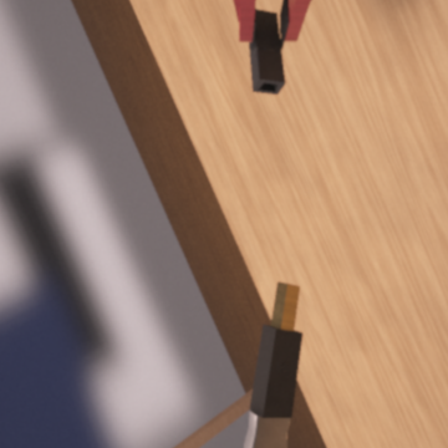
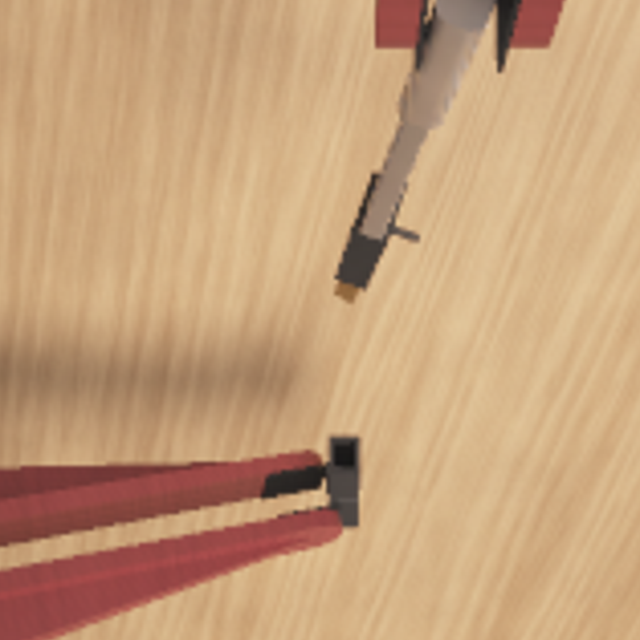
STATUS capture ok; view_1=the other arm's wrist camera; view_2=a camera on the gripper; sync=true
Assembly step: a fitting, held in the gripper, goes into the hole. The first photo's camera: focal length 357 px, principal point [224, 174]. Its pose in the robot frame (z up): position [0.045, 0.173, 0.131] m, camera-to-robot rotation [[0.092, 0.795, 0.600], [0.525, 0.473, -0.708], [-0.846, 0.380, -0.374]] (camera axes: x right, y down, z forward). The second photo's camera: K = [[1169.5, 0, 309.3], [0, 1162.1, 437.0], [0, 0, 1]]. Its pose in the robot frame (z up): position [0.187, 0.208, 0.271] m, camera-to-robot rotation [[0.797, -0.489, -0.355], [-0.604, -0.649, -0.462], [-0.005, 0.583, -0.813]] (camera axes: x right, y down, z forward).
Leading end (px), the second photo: [347, 286]
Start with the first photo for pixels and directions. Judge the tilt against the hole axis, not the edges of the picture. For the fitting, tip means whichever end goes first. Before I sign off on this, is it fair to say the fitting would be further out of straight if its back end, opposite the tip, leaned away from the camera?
Yes
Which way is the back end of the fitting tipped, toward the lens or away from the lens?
Away from the lens
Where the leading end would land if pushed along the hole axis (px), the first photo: [269, 87]
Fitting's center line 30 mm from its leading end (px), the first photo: [272, 402]
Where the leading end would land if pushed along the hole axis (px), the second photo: [343, 453]
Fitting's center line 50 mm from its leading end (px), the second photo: [405, 146]
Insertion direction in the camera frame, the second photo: [0.02, 0.46, 0.89]
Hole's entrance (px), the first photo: [268, 87]
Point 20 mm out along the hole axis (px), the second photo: [344, 413]
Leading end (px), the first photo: [289, 284]
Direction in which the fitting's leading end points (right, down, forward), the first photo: [0.20, -0.94, 0.28]
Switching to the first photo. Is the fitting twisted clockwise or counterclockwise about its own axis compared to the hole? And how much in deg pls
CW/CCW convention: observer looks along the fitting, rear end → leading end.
Unclear from this view: probably between 20.0° clockwise and 8.0° counterclockwise. A closer look or another angle would help.
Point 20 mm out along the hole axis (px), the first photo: [274, 138]
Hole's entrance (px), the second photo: [343, 455]
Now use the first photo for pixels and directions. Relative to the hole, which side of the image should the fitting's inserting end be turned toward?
Left
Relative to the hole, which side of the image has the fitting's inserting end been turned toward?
Right
